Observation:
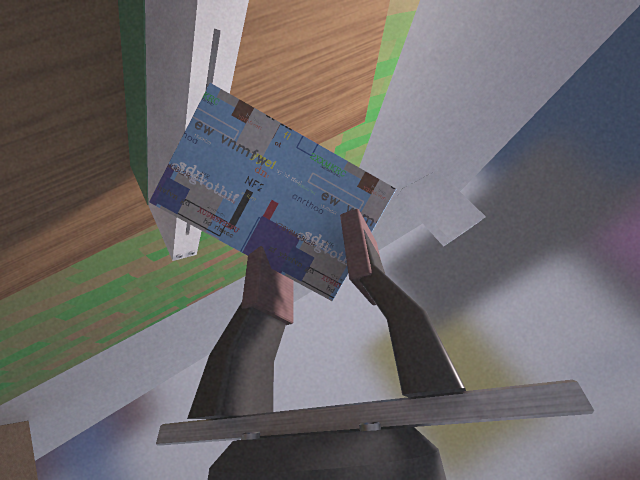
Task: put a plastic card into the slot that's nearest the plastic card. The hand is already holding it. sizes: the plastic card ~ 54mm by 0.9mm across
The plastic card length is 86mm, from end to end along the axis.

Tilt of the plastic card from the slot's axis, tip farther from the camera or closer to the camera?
closer

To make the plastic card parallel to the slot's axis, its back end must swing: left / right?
left

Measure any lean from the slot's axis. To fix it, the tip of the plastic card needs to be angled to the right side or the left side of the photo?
It needs to be angled to the right side.

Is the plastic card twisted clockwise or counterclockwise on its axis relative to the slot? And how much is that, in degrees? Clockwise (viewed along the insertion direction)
38° clockwise

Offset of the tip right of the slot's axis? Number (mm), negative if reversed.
-19.1

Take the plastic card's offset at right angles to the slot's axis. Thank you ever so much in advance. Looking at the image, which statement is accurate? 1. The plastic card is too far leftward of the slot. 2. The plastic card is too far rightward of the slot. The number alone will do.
1
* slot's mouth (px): [206, 100]
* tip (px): [179, 143]
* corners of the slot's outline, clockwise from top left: [214, 28], [220, 30], [201, 151], [196, 151]
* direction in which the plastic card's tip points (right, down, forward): [-0.87, -0.48, -0.04]
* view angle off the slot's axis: 36°
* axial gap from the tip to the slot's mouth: 16.8 mm
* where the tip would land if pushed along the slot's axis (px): [165, 117]
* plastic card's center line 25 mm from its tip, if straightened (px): [203, 186]
